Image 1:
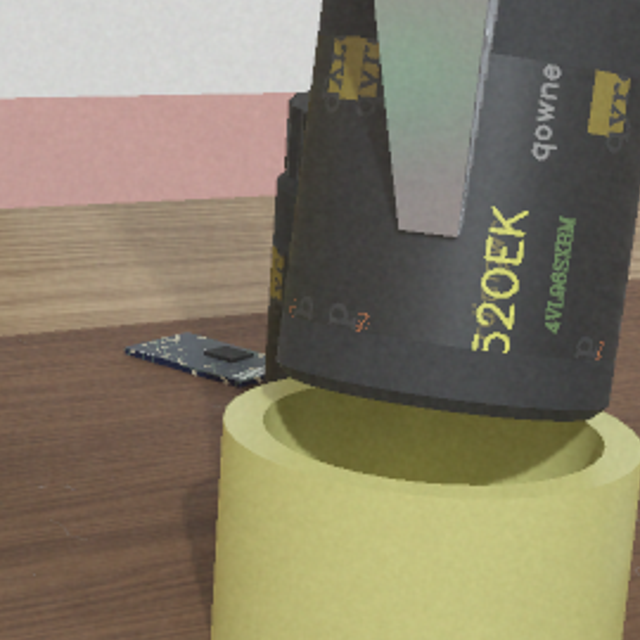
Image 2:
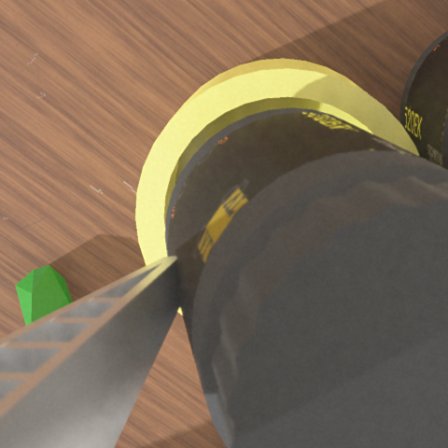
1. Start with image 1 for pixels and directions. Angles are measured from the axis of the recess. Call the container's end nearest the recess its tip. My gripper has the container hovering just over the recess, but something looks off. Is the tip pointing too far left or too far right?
Too far left.

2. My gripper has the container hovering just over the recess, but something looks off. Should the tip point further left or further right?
Further right.

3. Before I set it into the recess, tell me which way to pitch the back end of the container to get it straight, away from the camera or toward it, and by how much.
Toward the camera by 10.7°
